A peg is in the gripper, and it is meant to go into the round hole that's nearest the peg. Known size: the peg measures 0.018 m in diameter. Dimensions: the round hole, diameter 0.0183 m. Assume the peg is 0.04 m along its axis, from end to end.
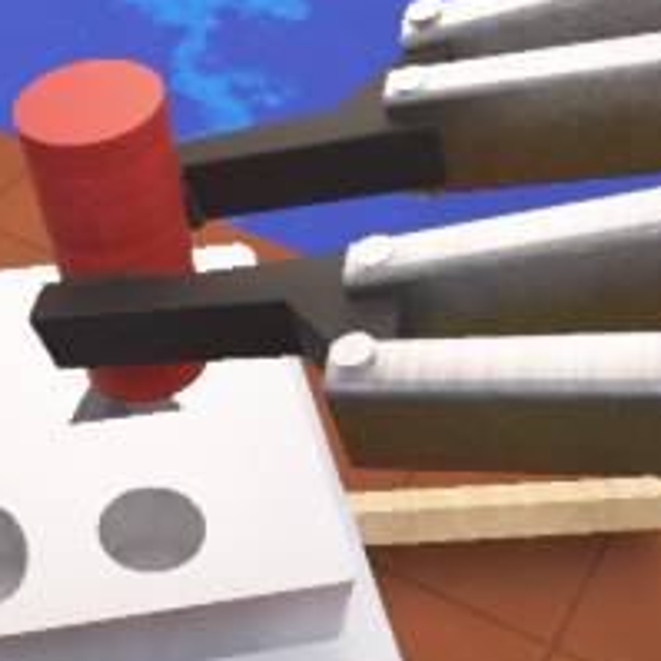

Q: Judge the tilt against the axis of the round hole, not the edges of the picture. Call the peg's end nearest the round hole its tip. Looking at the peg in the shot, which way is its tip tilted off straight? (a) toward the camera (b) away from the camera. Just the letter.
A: a
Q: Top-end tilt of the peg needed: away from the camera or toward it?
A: The top end needs tilting 4.3° toward the camera.
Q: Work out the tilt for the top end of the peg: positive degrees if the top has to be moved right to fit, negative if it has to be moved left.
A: +9.0°
